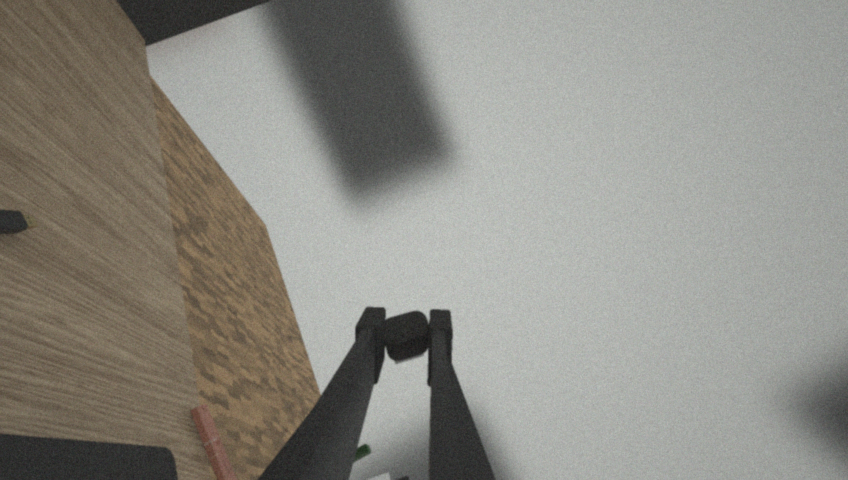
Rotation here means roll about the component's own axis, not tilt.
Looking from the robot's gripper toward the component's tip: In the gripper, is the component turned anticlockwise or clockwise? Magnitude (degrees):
anticlockwise, 18.8 degrees

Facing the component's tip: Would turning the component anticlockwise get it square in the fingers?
yes

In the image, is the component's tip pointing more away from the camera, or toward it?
away

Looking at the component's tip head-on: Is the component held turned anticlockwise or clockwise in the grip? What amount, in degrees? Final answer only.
clockwise, 18.8 degrees

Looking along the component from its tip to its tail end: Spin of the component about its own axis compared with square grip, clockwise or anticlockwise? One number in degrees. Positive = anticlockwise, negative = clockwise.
-18.8
